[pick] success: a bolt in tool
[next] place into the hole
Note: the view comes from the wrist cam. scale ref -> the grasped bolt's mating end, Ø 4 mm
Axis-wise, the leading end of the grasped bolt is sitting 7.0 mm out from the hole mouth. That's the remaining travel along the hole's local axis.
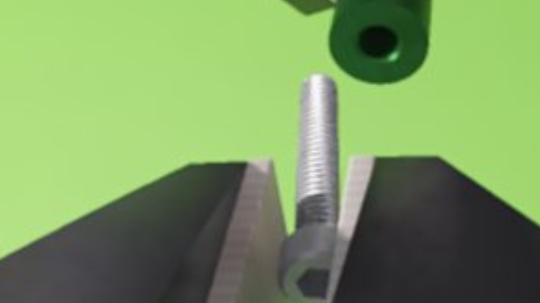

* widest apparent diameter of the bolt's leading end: 38 px
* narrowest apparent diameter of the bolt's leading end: 32 px
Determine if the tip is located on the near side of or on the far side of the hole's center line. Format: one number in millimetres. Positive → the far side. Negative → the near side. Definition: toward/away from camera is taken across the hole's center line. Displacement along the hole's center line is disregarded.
1.9
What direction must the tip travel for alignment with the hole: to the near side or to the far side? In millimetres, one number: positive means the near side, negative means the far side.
1.9
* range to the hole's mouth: 10.4 cm
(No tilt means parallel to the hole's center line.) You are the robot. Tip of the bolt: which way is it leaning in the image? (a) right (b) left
b
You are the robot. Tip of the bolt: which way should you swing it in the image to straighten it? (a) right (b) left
a
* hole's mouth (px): (378, 44)
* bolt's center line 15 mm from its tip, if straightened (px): (299, 189)
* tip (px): (319, 89)
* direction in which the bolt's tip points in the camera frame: [-0.12, -0.68, 0.72]
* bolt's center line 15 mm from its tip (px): (318, 176)
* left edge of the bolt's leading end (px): (300, 87)
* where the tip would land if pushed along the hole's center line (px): (327, 50)
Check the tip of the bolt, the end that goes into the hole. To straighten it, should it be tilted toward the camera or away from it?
Toward the camera
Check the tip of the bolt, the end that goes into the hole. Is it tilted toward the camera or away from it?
Away from it
